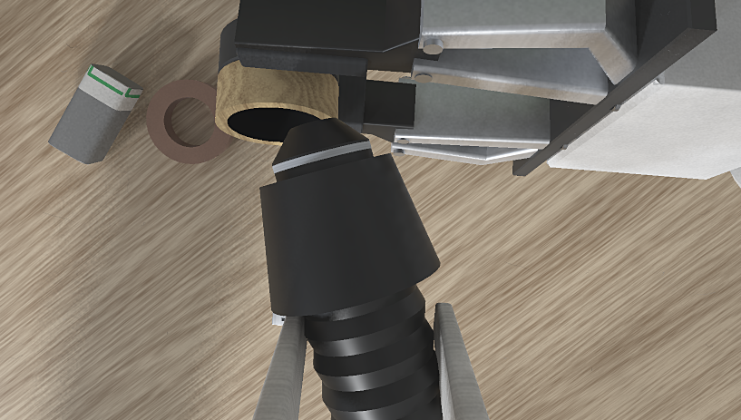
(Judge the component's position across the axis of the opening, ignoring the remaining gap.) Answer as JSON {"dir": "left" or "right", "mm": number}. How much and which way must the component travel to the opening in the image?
{"dir": "left", "mm": 9.6}
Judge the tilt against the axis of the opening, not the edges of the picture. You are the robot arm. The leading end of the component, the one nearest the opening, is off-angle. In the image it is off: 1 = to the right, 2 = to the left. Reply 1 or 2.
2
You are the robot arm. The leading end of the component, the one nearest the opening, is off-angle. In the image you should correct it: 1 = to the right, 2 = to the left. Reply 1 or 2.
1
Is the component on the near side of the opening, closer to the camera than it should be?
Yes
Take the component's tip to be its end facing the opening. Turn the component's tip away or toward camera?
away
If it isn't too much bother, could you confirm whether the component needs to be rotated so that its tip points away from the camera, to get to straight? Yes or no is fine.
Yes
